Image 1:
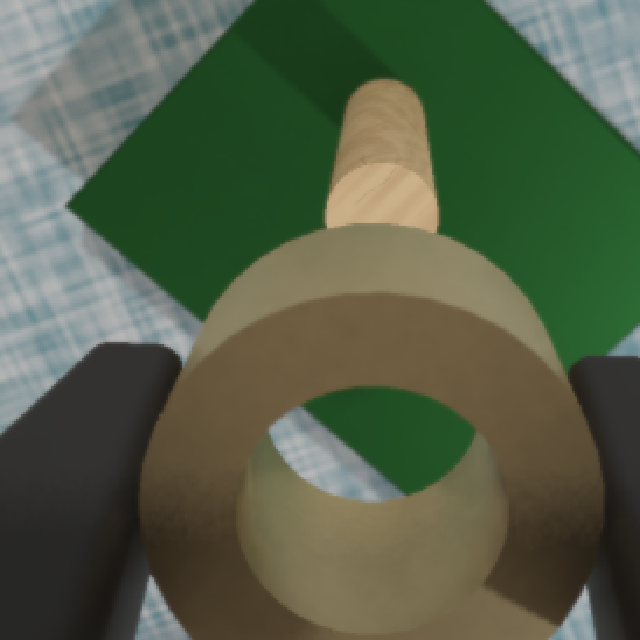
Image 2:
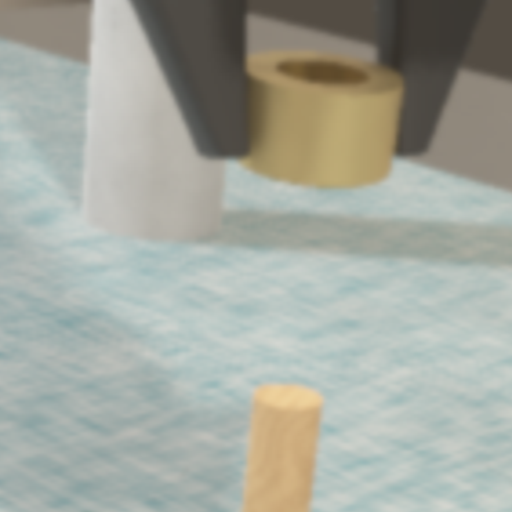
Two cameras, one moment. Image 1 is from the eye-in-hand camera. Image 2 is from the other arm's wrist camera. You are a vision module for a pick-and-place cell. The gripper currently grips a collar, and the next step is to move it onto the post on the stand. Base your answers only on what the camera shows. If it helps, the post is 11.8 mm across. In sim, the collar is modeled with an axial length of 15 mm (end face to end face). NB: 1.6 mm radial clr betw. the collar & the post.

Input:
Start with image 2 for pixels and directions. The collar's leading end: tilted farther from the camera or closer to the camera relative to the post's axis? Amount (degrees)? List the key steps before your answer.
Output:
If it were straight, the collar would be seen about 77° from end-on
It's seen about 74° from end-on
Its back end leans 77 - 74 = 3° closer to the camera, so its leading end points farther from the camera
Final answer: 3° farther
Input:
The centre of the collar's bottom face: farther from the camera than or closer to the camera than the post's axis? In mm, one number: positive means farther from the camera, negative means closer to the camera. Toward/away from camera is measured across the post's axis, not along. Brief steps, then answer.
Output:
Image 2: leading end at (311, 163), post at (288, 396)
Image 1: leading end at (373, 401), post at (382, 217)
Let g be the gap along the axis, d the offset away from image 2's camera, and s the offset to the right in image 2
s ≈ -0.2 mm
In image 2 it looks 37.4 mm out along the axis: 0.94 g + 0.34 d = 37.4
In image 1 it looks 12.7 mm out along the axis: 0.3 g + 0.85 d - 0.43 s = 12.7
Solving: g = 39.5 mm, d = 0.9 mm
Final answer: +0.9
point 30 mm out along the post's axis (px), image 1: (379, 333)
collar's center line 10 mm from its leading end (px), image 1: (372, 471)
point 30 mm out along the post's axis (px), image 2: (306, 222)
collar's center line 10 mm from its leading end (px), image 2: (319, 102)
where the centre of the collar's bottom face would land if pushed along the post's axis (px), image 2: (287, 394)
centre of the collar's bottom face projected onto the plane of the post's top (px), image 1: (378, 226)
